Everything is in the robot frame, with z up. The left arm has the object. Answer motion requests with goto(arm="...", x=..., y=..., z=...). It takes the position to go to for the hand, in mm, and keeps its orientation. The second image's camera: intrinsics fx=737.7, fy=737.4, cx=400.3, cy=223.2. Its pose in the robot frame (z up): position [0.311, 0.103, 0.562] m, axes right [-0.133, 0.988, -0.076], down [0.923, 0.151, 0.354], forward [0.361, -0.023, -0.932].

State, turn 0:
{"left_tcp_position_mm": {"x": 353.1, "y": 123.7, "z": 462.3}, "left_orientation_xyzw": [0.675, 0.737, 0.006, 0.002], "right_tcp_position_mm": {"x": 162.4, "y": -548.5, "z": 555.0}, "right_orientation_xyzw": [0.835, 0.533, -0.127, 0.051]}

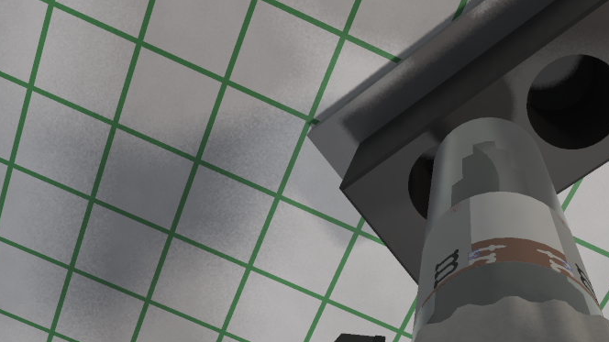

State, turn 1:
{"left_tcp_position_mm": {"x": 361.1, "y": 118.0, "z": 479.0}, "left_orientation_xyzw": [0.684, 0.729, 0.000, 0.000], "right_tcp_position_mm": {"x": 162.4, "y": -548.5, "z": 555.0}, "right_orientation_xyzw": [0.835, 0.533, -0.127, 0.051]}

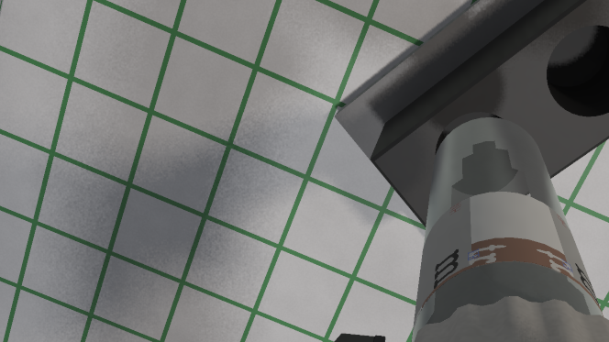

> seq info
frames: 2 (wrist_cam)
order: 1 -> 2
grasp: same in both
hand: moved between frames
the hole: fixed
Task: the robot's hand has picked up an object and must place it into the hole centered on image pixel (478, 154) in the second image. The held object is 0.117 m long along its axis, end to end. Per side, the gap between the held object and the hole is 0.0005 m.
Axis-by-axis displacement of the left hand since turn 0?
{"x": 8.0, "y": -5.7, "z": 16.7}
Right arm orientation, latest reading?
[0.835, 0.533, -0.127, 0.051]
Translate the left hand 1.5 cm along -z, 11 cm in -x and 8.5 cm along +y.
goto(arm="left", x=251.1, y=203.0, z=464.0)
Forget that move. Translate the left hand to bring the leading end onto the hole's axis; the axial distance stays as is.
goto(arm="left", x=372.5, y=118.9, z=479.0)
